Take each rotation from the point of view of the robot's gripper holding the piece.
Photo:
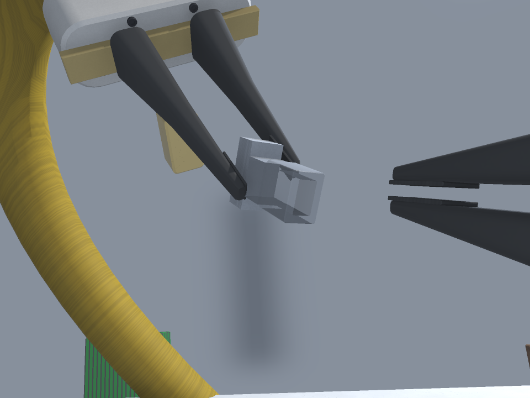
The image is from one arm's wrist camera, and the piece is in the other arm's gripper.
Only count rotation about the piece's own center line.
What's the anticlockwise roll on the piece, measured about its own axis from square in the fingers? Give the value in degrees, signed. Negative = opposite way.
25
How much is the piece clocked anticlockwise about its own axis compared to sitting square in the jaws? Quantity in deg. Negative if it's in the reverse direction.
25
